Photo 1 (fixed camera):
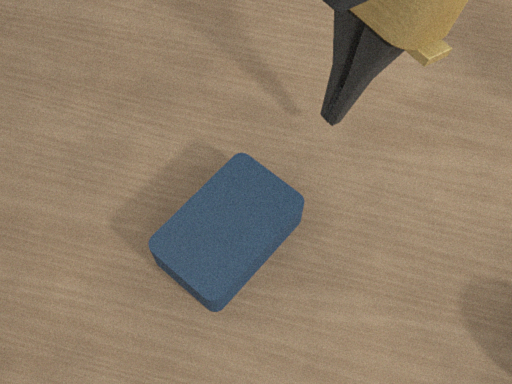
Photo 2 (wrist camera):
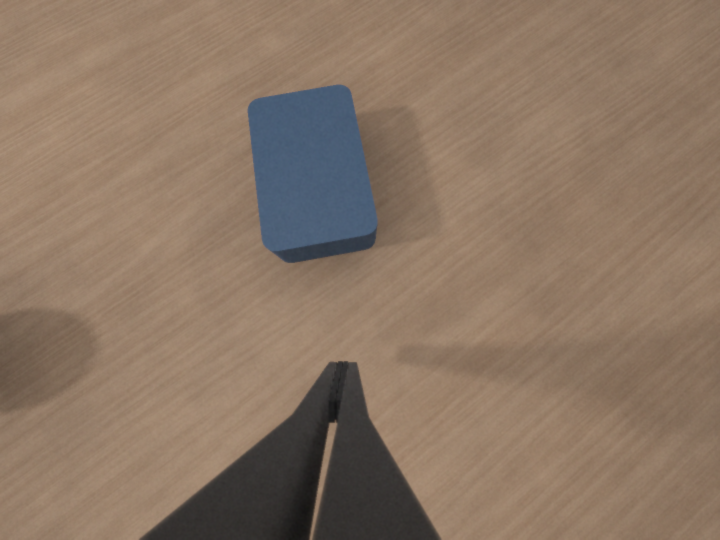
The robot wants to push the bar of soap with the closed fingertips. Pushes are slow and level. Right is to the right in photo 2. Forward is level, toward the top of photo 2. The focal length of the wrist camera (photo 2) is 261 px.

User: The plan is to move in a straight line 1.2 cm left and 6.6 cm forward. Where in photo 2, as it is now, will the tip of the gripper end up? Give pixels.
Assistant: (321, 231)

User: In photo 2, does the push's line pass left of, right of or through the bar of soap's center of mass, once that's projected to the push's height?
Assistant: Through it

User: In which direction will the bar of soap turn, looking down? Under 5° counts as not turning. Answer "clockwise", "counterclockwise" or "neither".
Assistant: neither

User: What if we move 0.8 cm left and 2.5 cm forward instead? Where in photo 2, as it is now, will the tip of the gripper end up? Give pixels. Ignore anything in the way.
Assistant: (328, 314)

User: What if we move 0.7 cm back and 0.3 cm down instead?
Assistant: (343, 383)

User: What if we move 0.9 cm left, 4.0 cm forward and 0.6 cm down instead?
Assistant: (327, 283)

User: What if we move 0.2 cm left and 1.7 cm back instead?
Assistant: (339, 409)
